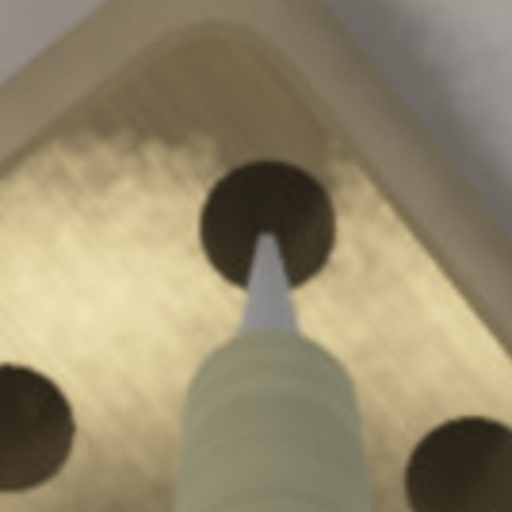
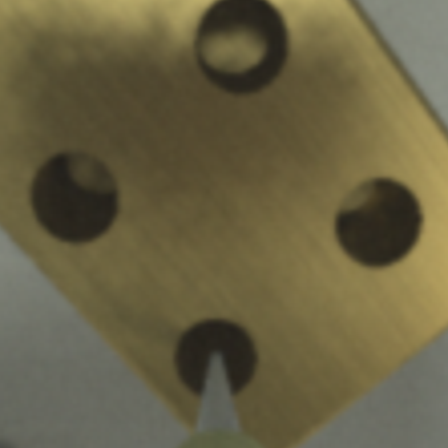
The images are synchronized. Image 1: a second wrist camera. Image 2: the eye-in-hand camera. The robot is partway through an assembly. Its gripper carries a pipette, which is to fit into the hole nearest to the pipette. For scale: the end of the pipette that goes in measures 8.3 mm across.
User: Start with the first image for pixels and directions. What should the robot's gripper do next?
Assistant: It's lined up and straight, so push it straight in.
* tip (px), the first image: (267, 241)
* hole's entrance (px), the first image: (267, 228)
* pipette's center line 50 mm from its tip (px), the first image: (270, 395)
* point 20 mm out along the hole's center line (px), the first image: (267, 280)
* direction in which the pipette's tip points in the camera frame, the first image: [-0.01, -0.21, 0.98]
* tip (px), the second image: (216, 357)
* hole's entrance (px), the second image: (215, 359)
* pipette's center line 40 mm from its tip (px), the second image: (218, 440)
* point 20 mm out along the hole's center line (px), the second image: (217, 396)
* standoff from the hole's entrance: 2 mm
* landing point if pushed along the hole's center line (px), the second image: (215, 353)
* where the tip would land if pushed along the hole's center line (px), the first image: (267, 236)
